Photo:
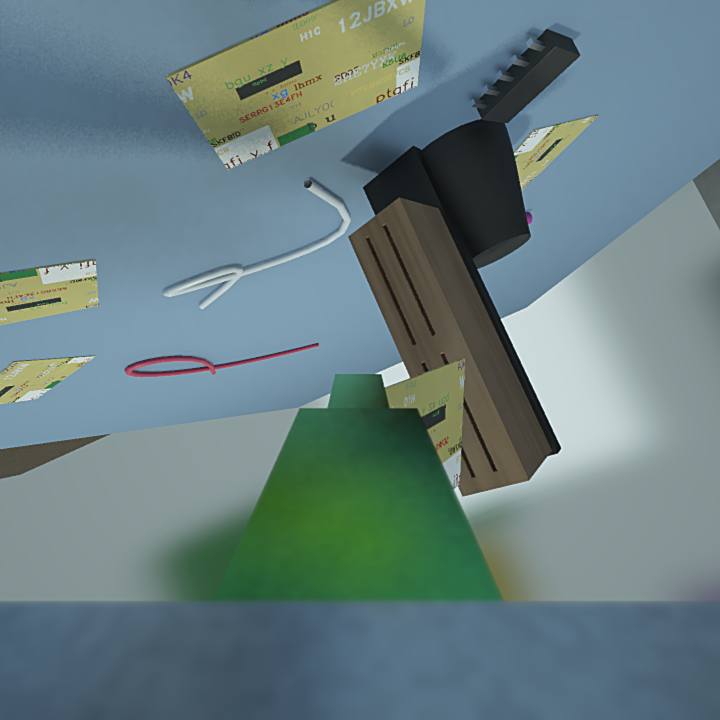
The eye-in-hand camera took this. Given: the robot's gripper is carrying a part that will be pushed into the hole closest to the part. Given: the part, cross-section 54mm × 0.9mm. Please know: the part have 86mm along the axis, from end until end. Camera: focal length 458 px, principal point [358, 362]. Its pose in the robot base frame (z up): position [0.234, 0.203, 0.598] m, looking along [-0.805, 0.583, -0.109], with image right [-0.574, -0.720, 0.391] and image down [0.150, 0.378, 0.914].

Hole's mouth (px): [468, 411]
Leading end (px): [461, 422]
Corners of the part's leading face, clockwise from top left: [463, 361], [465, 361], [460, 481], [458, 480]
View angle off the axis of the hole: 26.3 deg
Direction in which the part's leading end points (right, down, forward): [0.57, -0.15, 0.81]
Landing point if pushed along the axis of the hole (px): [470, 417]
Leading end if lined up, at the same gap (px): [459, 417]
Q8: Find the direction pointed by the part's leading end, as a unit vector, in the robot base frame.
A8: [-1.00, 0.00, 0.00]
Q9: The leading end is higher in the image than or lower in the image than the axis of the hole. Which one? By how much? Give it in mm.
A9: 2 mm lower
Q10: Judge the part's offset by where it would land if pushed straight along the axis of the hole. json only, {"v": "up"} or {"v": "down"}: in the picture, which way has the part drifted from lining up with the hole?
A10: {"v": "down"}
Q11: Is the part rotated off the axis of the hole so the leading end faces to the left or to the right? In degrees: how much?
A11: 0.0 deg
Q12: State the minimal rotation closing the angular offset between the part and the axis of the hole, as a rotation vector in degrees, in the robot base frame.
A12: [0, 0, 0]
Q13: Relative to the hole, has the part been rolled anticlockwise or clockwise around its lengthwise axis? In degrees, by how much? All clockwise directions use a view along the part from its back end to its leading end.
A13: 28.5 deg clockwise
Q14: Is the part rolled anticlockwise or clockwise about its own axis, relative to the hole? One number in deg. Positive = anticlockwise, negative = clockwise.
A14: -28.5
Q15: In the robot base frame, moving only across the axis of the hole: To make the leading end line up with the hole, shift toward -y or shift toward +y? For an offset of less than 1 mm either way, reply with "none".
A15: none
